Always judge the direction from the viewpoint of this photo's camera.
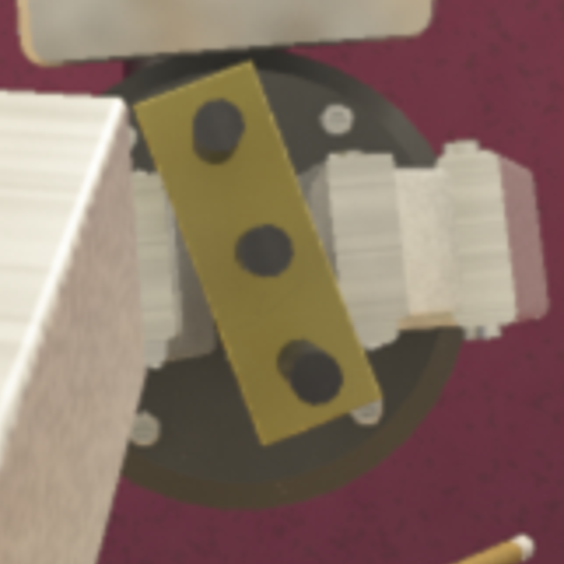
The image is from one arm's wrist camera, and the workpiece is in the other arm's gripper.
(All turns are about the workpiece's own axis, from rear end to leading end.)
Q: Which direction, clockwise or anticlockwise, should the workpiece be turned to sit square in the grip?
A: Clockwise

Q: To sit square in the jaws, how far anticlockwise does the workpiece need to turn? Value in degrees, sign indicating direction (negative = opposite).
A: -16
